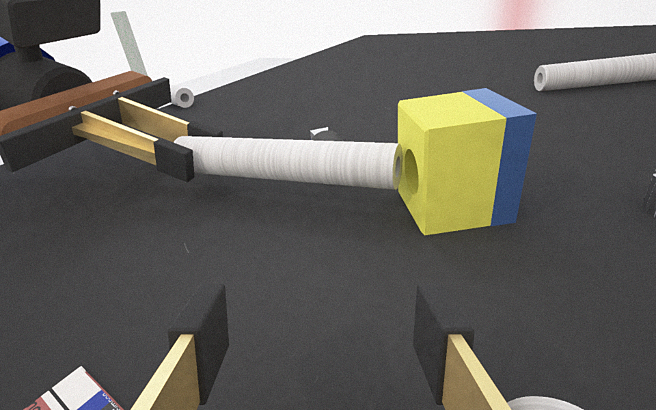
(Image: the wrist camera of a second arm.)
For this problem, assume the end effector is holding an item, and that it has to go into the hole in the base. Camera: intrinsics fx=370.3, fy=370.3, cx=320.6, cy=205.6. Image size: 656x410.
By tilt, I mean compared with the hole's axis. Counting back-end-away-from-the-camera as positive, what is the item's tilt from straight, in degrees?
25 degrees
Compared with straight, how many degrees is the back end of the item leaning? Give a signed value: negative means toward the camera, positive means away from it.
+25°
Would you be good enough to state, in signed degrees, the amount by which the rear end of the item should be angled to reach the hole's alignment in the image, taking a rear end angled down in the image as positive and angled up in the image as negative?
+12°
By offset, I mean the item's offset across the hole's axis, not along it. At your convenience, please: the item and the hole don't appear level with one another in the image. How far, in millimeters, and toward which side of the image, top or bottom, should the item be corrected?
Toward the bottom, 3.6 mm
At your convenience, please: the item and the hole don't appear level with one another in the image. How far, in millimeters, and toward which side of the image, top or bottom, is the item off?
Toward the top, 3.6 mm
